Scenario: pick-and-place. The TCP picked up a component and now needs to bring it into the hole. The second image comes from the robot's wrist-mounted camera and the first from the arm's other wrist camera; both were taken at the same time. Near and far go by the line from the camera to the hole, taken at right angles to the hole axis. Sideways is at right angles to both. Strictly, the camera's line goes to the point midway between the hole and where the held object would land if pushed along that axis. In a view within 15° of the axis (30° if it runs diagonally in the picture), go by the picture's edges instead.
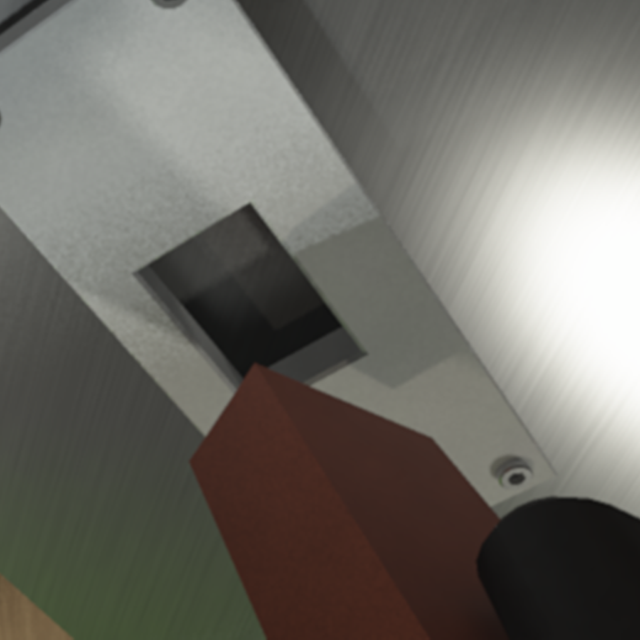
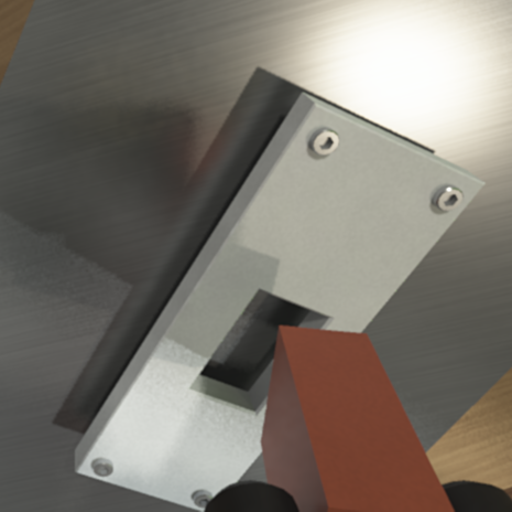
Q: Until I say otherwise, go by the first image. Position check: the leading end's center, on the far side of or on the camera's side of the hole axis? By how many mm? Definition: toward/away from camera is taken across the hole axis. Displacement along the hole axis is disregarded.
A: 9 mm to the far side

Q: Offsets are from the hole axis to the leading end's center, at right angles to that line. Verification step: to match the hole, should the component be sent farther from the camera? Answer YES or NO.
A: NO
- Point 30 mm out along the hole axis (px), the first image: [308, 473]
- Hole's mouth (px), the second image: [257, 356]
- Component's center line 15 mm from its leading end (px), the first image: [367, 535]

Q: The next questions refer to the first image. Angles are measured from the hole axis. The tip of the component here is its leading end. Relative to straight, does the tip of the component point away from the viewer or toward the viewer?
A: away

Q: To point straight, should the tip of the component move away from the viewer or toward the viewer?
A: toward
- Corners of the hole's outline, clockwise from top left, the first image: [137, 273], [251, 203], [363, 353], [254, 412]
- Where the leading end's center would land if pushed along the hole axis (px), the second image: [281, 329]
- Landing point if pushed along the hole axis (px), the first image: [278, 356]
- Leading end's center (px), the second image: [310, 390]
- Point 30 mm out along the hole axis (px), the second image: [301, 467]

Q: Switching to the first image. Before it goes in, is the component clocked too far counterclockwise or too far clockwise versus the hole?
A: counterclockwise

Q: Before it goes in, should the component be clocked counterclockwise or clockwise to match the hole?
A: clockwise
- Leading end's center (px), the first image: [312, 449]
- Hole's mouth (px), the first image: [252, 314]
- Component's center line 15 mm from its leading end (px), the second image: [328, 449]

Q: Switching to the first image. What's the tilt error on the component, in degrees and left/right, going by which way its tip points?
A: 9° left

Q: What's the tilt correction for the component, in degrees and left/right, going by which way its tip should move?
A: 9° right

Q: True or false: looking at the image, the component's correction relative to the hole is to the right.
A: False

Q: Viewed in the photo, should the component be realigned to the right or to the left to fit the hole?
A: Left

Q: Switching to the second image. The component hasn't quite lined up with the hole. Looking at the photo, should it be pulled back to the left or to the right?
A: It should be pulled back to the left.

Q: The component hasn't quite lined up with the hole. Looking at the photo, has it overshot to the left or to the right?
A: It has overshot to the right.
